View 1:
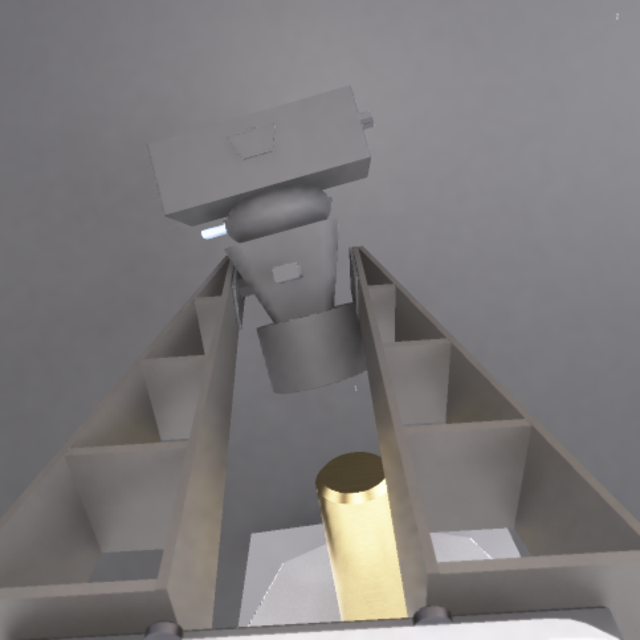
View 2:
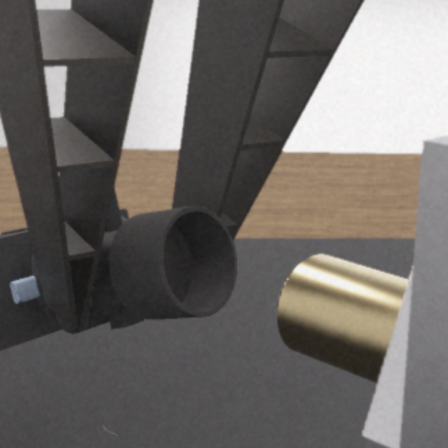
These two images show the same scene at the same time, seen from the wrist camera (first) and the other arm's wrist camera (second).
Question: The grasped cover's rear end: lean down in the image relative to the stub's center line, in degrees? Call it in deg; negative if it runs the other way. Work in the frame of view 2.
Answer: 18

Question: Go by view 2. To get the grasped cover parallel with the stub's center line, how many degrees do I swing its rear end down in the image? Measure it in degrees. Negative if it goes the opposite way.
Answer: -18

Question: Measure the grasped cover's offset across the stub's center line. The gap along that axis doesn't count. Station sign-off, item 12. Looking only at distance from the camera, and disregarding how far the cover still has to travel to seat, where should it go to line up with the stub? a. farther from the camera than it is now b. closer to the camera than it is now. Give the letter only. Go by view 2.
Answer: a

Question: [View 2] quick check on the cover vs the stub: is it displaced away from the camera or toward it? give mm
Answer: toward the camera, 5.4 mm
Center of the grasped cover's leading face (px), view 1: (322, 378)
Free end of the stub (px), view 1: (354, 471)
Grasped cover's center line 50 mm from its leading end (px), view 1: (277, 210)
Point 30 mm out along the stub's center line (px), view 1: (338, 380)
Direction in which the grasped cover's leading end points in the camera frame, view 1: [0.26, 0.96, -0.08]
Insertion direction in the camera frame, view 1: [0.17, 0.96, 0.22]
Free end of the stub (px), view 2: (306, 301)
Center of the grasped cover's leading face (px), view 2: (200, 261)
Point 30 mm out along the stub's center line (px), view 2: (220, 272)
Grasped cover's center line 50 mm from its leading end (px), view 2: (76, 274)
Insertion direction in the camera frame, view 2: [0.76, 0.26, -0.60]
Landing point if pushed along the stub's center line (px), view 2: (294, 293)
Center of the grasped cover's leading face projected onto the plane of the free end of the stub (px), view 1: (340, 480)

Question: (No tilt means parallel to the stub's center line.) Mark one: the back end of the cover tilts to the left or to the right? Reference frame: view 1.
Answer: left
